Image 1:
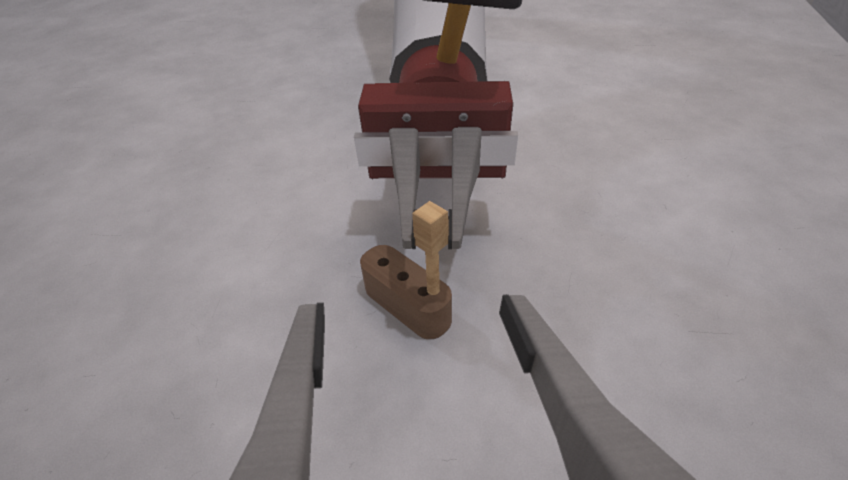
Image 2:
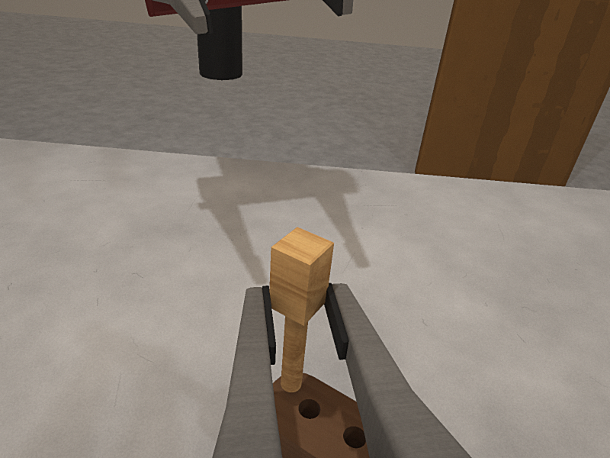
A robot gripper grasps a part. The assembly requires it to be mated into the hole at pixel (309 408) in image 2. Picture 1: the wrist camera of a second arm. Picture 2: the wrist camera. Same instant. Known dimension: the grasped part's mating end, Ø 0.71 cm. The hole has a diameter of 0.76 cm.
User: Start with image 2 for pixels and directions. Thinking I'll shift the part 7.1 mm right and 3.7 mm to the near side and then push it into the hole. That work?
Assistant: Yes. It's already straight, so go ahead.
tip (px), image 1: (433, 290)
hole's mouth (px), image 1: (423, 291)
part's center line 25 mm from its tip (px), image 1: (432, 259)
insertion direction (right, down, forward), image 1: [0.04, 0.72, 0.70]
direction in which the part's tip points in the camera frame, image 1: [0.04, 0.72, 0.70]
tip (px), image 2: (291, 383)
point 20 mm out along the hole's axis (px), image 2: (314, 370)
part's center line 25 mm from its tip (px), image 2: (295, 332)
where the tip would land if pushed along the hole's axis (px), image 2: (290, 397)
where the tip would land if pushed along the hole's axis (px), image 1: (433, 298)
